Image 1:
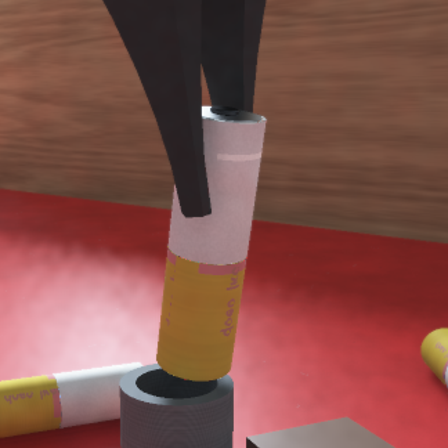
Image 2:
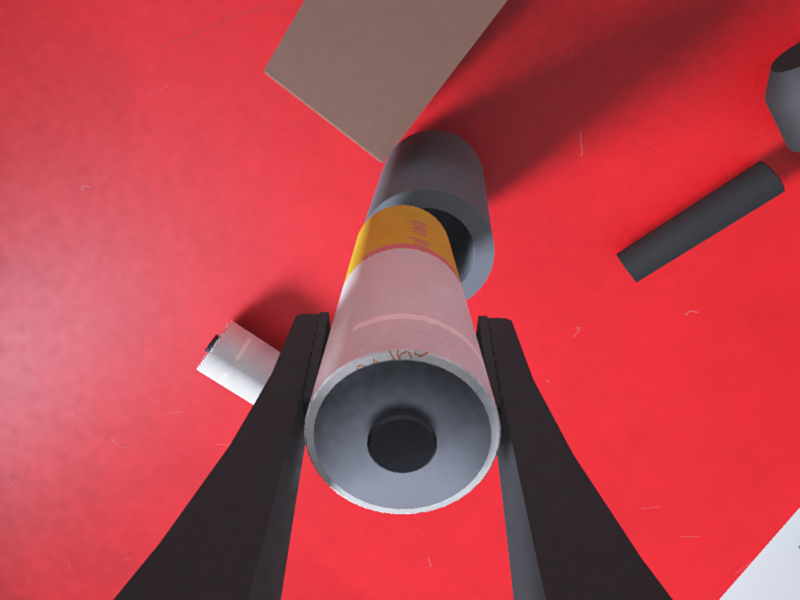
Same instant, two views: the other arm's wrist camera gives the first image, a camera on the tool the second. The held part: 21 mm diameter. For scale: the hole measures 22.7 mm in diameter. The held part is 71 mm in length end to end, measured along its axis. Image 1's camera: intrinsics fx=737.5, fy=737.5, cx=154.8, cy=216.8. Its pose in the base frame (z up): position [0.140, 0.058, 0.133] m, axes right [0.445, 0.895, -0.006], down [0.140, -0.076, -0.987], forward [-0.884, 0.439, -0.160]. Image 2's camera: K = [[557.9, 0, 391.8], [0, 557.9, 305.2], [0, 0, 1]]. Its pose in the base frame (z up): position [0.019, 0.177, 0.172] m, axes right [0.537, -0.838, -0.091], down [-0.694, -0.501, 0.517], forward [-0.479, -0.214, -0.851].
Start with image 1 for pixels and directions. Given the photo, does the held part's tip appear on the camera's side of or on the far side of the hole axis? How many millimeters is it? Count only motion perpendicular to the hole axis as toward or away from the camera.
Far side, 3 mm

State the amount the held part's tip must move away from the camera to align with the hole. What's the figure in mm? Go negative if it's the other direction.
-3

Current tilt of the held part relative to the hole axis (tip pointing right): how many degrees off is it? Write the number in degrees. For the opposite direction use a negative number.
-6

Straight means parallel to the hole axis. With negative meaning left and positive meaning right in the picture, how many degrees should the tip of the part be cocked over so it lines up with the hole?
6°

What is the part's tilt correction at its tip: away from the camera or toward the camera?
The tip needs 8° toward the camera.

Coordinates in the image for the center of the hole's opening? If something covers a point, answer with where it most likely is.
[176, 382]

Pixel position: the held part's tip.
[193, 362]

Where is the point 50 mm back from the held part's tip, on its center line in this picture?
[214, 190]

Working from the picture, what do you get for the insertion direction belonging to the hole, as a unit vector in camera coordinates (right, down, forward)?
[0.01, 0.99, 0.16]

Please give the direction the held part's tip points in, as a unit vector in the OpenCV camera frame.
[-0.09, 0.95, 0.30]

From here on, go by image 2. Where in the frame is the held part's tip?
[402, 251]

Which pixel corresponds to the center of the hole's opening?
[425, 254]

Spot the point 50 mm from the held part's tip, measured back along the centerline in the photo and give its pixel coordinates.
[402, 353]

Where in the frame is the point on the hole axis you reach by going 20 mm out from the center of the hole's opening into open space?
[421, 297]

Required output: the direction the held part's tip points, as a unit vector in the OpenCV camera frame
[0.02, -0.37, 0.93]

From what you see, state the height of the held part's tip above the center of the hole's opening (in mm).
4 mm

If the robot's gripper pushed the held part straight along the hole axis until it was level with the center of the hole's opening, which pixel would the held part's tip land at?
[403, 243]

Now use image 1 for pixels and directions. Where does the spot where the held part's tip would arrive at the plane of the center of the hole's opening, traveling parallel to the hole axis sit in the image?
[193, 377]

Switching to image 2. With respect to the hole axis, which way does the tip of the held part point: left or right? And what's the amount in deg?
Left, 3°

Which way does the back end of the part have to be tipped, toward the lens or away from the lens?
Away from the lens

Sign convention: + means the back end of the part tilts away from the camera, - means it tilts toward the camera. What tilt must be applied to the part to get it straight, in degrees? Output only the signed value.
+10
